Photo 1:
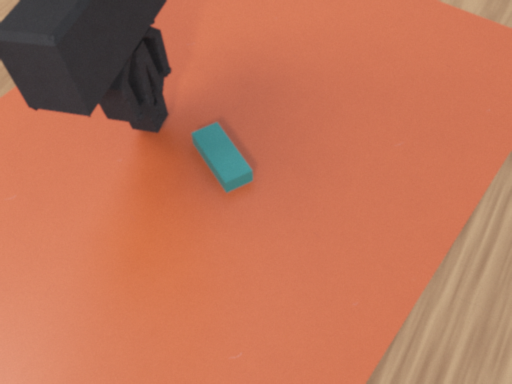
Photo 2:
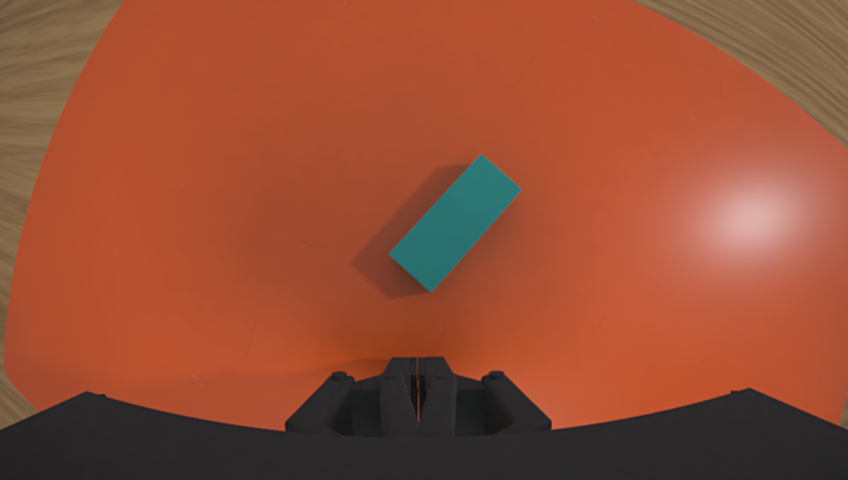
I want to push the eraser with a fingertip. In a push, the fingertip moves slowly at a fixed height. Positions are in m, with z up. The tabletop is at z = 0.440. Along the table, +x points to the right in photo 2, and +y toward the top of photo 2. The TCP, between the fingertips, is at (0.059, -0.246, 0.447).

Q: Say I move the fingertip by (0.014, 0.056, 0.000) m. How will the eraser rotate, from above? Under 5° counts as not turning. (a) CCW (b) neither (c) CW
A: c

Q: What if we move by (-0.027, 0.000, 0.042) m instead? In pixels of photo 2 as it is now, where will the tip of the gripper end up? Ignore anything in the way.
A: (313, 418)

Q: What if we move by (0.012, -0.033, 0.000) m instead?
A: (450, 464)
